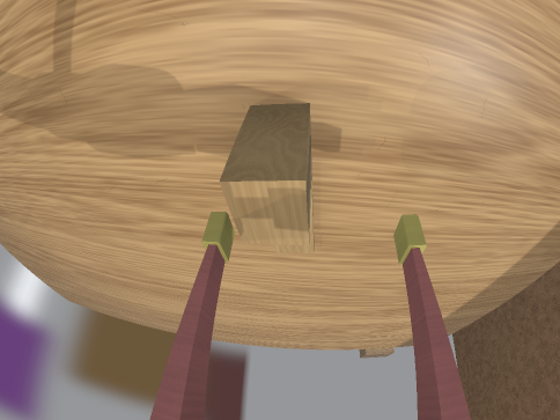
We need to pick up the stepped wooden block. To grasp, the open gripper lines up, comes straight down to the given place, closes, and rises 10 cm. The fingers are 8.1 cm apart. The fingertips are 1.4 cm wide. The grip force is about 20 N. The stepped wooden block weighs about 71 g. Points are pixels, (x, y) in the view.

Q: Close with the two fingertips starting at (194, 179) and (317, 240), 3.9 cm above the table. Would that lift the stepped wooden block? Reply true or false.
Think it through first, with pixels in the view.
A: Way in: clear.
The fingers overlap it by 2.1 cm from their tips.
They meet a corner or a slope.
That's too steep for friction to hold.
Answer: false
